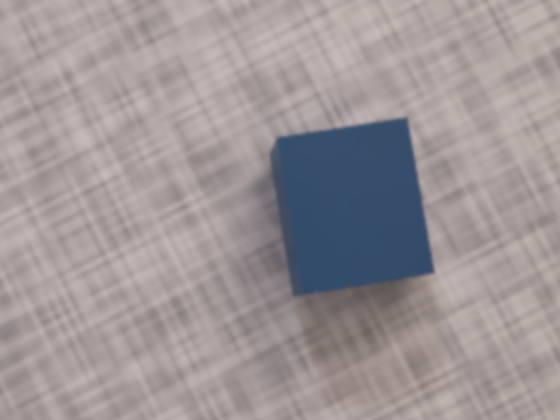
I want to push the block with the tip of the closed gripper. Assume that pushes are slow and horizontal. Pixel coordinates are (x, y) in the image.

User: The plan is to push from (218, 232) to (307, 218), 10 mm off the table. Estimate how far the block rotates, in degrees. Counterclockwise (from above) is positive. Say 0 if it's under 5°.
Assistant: 0
